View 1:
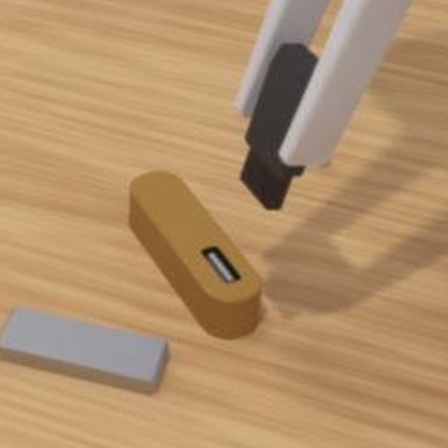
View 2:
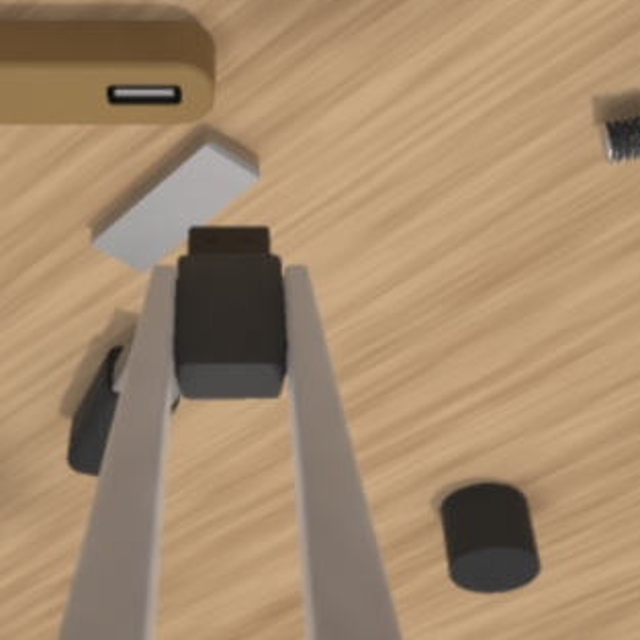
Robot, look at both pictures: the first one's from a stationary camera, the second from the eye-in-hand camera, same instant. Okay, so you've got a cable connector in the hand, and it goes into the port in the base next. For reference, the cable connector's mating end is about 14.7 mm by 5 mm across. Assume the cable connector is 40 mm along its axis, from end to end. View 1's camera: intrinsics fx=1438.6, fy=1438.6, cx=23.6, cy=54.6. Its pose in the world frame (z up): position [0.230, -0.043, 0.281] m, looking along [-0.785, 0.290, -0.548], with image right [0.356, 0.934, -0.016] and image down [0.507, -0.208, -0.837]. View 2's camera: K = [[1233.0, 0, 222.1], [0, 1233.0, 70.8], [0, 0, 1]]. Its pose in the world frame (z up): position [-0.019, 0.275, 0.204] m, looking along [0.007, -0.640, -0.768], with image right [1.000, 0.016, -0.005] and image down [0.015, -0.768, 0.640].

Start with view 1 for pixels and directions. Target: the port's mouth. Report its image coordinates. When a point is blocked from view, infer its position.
(221, 264)
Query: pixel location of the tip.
(259, 193)
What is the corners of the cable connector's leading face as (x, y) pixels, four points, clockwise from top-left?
(237, 177), (253, 176), (282, 210), (266, 211)
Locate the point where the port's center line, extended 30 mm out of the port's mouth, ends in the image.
(227, 178)
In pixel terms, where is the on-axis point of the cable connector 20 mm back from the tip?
(283, 127)
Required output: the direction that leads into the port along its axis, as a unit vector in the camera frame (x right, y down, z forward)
[0.02, 0.84, 0.55]
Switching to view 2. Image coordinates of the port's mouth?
(144, 95)
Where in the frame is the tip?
(228, 236)
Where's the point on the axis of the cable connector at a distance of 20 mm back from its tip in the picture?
(229, 303)
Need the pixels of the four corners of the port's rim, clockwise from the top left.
(105, 84), (181, 84), (182, 105), (107, 105)
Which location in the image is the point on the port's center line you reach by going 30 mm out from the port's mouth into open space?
(135, 201)
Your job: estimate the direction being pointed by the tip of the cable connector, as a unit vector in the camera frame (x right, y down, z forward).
[0.00, -0.43, 0.90]
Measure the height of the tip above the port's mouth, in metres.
0.038
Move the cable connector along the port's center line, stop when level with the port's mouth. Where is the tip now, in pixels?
(229, 98)
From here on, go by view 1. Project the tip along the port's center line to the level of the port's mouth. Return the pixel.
(249, 305)
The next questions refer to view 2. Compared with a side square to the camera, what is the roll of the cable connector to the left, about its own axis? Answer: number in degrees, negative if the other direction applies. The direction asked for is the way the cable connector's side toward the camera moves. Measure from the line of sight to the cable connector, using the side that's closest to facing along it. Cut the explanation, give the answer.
-1
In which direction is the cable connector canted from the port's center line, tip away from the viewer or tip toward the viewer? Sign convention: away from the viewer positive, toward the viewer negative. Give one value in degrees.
14
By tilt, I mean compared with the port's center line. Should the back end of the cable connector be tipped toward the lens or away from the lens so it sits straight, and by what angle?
Away from the lens, 14°
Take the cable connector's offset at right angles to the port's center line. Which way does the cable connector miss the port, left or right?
right
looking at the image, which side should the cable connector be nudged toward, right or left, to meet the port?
left
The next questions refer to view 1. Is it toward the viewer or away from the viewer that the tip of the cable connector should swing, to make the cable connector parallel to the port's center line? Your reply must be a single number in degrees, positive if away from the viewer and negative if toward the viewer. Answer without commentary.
7
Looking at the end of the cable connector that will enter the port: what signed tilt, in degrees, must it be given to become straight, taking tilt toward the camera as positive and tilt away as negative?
-7°
